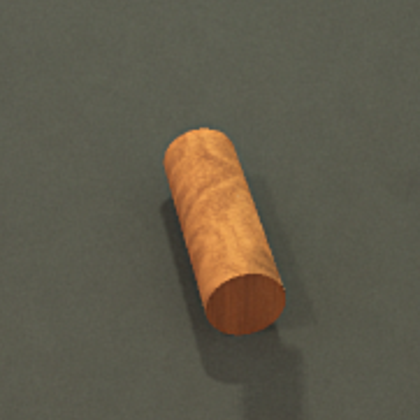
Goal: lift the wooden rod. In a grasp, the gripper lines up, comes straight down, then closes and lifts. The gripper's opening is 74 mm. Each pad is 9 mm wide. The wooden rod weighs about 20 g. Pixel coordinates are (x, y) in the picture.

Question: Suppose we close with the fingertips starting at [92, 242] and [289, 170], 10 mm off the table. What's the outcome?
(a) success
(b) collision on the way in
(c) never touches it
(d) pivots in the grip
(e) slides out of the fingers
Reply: a
